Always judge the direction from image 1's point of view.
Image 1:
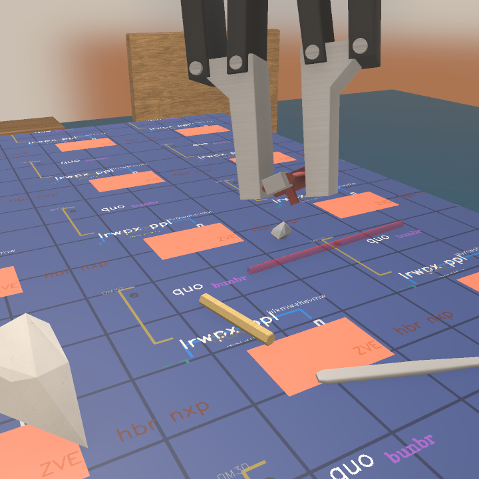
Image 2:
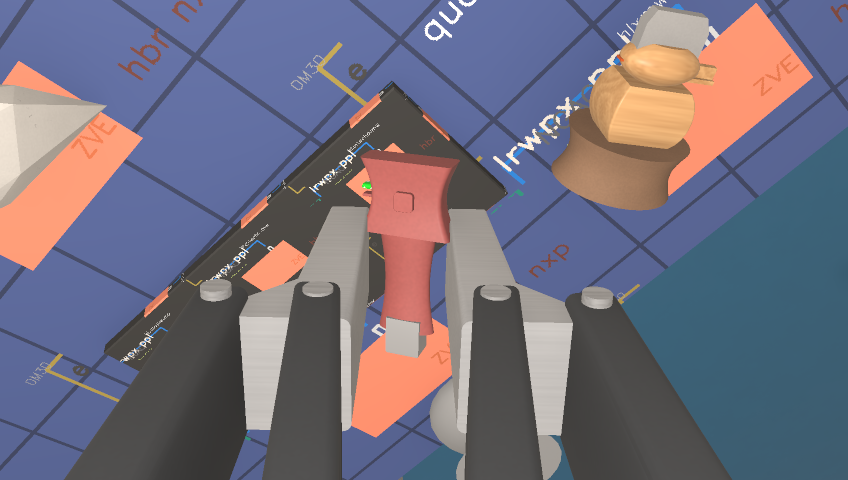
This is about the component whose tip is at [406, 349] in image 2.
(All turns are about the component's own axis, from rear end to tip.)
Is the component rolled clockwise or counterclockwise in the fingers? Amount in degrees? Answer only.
20° counterclockwise

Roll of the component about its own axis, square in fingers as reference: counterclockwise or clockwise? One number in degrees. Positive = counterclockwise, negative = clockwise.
20
